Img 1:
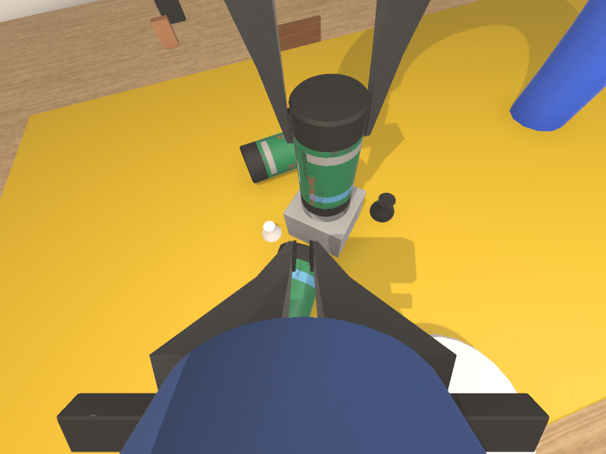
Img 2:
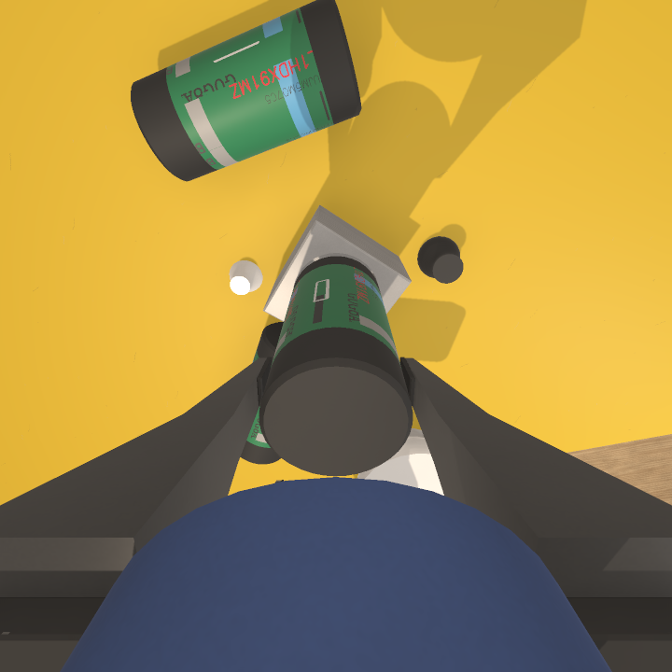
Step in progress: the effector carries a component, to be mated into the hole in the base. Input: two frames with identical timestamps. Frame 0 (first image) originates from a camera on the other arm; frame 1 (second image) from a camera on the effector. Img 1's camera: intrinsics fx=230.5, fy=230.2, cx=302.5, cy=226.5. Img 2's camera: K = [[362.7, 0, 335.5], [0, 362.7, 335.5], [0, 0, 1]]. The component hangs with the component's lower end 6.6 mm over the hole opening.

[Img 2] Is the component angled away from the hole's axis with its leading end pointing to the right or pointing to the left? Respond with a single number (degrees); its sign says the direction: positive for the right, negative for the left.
0

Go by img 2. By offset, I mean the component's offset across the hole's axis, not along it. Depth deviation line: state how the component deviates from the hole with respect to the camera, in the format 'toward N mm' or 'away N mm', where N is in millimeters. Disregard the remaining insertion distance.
toward 1.2 mm

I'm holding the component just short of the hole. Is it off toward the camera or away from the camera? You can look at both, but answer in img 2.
It's off toward the camera.

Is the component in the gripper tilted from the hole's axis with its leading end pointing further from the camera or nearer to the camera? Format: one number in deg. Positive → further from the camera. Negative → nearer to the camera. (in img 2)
0
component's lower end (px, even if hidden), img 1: (325, 196)
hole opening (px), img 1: (325, 200)
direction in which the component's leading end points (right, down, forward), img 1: [0.07, 0.46, 0.89]
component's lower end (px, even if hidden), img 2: (336, 297)
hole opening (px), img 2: (336, 295)
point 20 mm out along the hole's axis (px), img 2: (336, 308)
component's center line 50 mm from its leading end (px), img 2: (336, 336)
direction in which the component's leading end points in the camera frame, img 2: [0.00, -0.48, 0.88]
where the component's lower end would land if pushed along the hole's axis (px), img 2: (336, 293)
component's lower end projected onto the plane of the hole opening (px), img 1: (325, 199)
